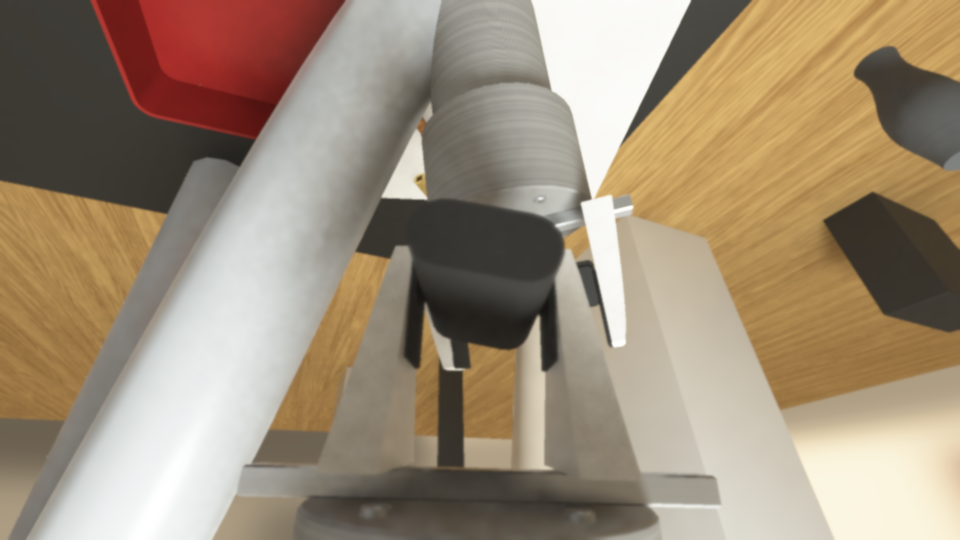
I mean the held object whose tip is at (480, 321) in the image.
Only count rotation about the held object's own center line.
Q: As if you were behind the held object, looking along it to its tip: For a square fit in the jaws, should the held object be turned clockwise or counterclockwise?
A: Counterclockwise
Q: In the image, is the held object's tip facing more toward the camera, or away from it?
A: Away
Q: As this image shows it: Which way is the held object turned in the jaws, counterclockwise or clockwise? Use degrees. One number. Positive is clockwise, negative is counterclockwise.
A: +10
